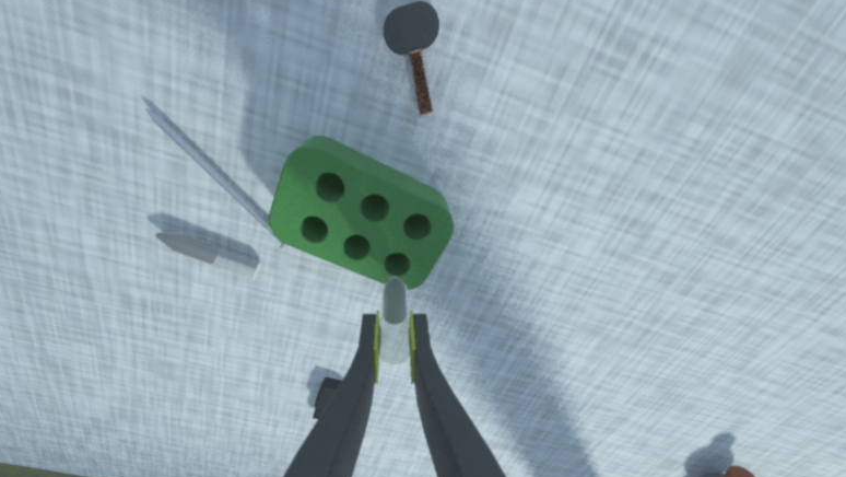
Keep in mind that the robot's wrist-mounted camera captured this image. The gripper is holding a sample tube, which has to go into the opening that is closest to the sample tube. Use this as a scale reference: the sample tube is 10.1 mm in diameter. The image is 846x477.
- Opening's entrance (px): [397, 264]
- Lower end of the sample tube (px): [394, 278]
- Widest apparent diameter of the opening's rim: 26 px
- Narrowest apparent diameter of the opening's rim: 23 px
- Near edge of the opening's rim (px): [397, 253]
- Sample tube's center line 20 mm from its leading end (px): [394, 304]
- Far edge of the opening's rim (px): [397, 276]
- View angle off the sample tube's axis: 30°
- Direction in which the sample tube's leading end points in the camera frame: [0.00, -0.53, 0.85]
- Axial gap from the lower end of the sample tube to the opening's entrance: 2.7 mm
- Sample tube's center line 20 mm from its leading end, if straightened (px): [394, 304]
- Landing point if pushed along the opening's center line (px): [394, 275]
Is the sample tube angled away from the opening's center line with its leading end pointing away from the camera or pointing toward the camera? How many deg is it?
0°
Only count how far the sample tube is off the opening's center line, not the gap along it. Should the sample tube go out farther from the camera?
No
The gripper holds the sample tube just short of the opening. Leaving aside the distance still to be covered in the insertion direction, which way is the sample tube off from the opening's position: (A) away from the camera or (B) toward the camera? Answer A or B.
A
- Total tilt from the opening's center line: 0°
